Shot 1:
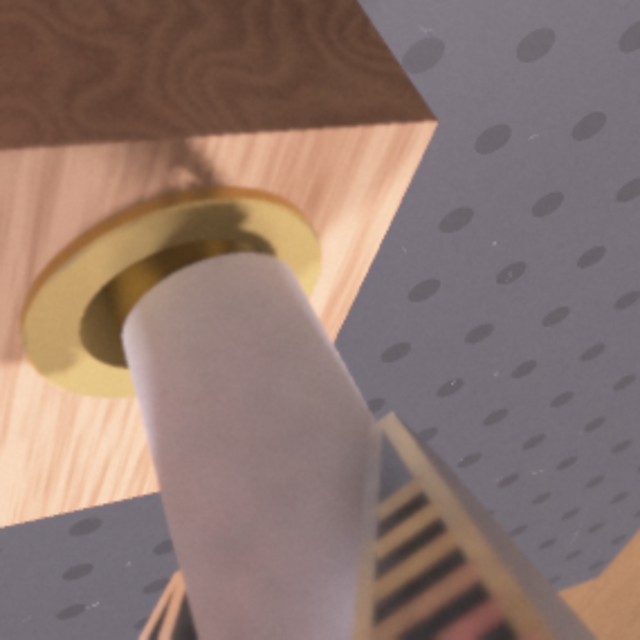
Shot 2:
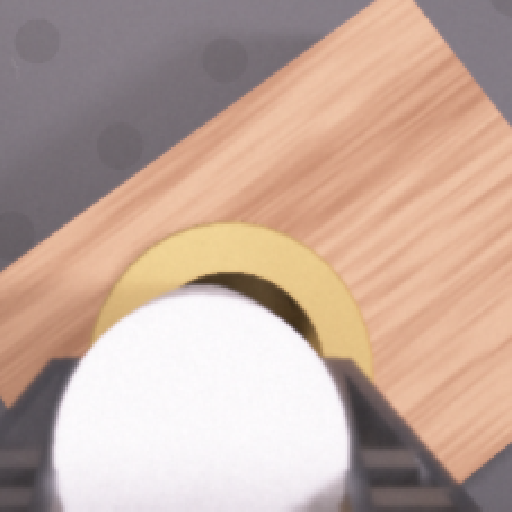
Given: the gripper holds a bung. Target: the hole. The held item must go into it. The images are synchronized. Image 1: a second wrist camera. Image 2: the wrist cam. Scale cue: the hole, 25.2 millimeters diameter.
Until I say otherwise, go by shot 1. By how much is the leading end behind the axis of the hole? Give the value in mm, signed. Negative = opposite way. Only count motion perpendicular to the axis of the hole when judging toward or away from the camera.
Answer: -1.9
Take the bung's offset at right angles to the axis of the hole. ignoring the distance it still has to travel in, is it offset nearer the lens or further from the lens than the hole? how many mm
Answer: nearer the lens, 1.9 mm
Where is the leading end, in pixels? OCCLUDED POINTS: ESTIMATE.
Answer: [212, 313]
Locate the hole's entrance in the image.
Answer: [180, 307]
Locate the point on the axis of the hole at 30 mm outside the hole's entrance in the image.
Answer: [263, 533]
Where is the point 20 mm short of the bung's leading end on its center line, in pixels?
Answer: [269, 460]
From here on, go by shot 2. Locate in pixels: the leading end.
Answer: [201, 374]
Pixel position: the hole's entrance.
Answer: [230, 370]
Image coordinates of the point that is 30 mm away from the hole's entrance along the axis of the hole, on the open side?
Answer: [238, 412]
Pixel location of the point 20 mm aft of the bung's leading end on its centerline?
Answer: [201, 401]
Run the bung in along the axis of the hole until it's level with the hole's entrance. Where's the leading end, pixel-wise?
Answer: [201, 369]
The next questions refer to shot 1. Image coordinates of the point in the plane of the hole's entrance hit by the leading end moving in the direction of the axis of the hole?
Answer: [202, 289]
